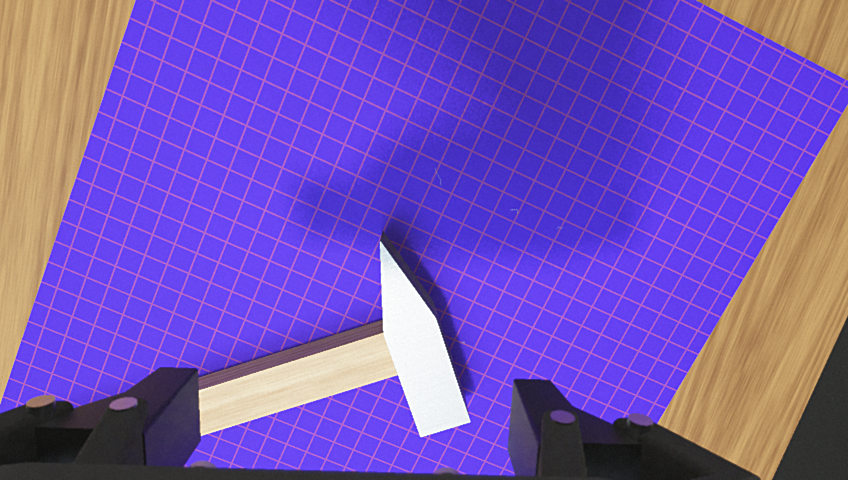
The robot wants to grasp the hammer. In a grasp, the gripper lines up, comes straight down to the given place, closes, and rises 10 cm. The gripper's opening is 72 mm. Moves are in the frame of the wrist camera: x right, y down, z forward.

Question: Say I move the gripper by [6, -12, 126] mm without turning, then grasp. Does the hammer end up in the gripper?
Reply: Yes
